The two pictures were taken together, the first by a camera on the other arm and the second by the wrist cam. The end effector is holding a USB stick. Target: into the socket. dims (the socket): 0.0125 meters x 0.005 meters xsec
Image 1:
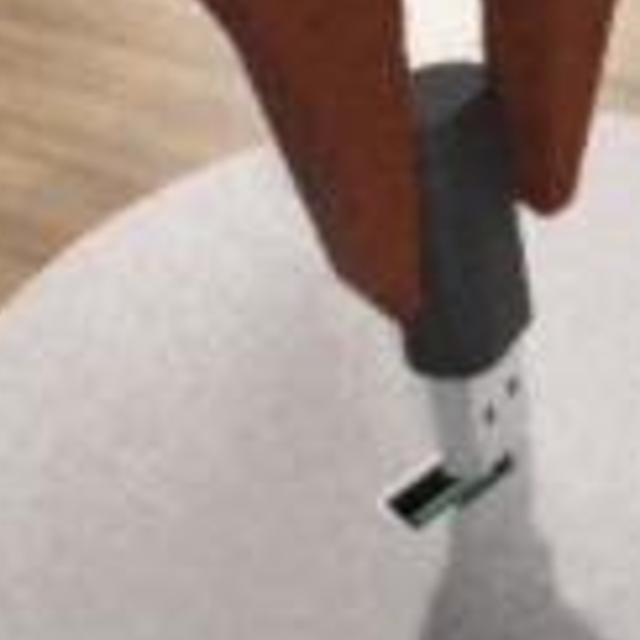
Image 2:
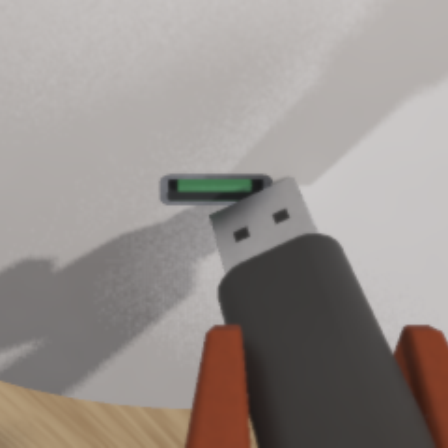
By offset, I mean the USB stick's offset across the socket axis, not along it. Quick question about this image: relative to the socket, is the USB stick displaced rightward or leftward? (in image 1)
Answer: It's displaced rightward.
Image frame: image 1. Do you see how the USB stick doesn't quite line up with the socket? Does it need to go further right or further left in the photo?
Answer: It needs to go further left.
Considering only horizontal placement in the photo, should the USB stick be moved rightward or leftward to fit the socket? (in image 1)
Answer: It should be moved leftward.
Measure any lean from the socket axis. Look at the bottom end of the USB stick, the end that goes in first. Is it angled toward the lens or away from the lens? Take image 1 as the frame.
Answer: toward
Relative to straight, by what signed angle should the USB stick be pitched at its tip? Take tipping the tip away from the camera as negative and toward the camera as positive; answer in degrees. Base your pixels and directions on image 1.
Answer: -19°
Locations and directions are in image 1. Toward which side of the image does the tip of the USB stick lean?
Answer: Right
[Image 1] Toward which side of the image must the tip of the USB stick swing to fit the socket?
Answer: Left
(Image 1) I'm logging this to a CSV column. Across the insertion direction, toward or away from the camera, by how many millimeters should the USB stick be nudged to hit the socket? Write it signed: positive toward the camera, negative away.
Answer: 2.8
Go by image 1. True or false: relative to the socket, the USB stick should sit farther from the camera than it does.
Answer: False
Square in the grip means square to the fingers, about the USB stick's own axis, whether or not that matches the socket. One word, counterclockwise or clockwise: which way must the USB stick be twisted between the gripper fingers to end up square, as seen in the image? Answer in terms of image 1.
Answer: clockwise
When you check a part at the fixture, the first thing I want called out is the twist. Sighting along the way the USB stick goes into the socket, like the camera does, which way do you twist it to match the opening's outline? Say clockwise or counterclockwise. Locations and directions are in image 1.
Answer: clockwise
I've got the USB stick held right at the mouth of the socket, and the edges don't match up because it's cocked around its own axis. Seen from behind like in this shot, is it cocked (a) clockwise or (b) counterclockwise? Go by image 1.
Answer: b
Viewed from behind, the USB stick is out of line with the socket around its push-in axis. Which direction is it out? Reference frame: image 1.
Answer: Counterclockwise
